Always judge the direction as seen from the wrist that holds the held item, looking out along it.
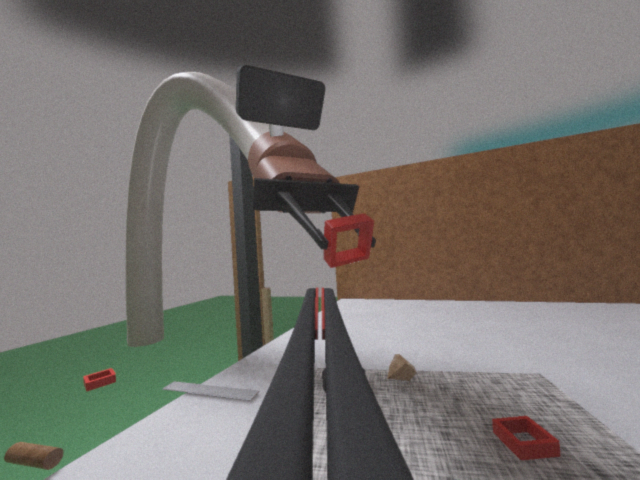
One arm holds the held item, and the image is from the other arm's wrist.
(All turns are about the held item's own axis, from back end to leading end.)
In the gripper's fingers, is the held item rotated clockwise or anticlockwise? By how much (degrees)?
10° clockwise
